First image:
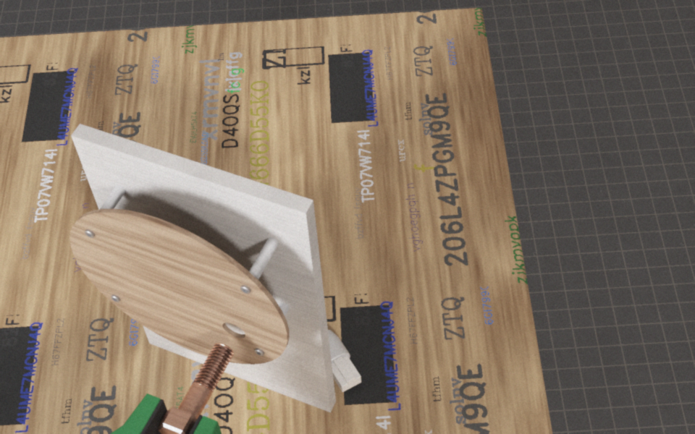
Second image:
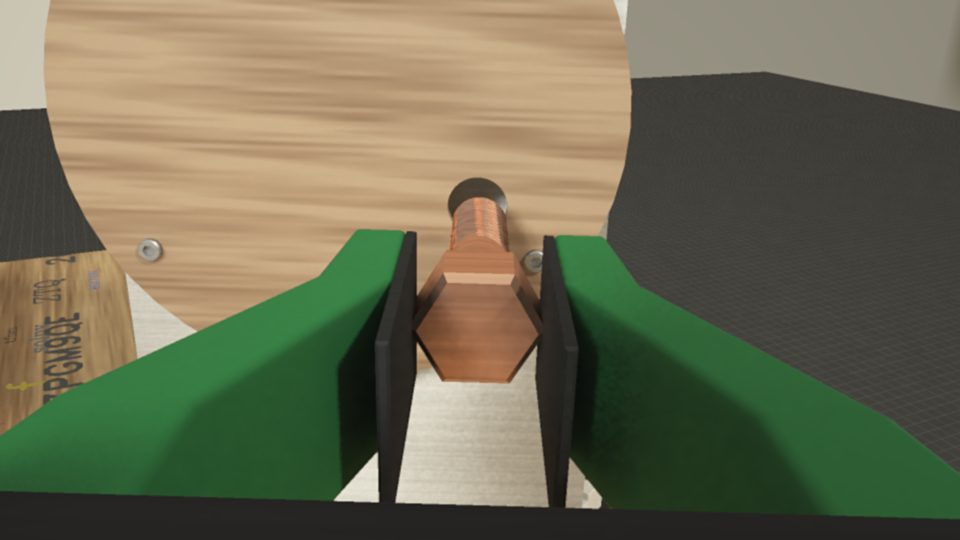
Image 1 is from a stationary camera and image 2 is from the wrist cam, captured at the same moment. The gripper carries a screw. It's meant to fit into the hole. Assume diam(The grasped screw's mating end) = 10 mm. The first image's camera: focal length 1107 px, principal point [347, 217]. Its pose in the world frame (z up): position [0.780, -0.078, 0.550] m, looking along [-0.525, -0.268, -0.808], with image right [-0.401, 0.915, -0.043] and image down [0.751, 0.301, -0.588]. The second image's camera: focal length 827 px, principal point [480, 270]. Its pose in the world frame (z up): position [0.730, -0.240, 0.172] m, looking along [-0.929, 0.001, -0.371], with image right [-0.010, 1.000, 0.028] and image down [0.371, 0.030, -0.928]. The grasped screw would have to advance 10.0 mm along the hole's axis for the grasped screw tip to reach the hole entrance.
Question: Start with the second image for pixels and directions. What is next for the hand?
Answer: It's lined up and straight, so guide it straight in.
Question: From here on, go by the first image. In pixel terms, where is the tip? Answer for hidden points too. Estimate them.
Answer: [224, 348]
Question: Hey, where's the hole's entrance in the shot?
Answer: [233, 330]
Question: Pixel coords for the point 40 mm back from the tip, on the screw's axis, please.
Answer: [181, 425]
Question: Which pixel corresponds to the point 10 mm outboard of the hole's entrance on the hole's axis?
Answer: [223, 348]
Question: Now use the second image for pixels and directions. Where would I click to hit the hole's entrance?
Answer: [477, 206]
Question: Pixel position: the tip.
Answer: [479, 222]
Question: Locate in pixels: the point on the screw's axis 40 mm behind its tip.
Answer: [477, 314]
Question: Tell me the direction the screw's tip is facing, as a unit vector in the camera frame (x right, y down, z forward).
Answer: [0.00, -0.36, 0.93]
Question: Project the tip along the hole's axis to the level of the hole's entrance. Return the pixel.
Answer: [479, 206]
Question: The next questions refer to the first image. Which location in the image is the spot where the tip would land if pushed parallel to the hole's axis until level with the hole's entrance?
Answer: [234, 330]
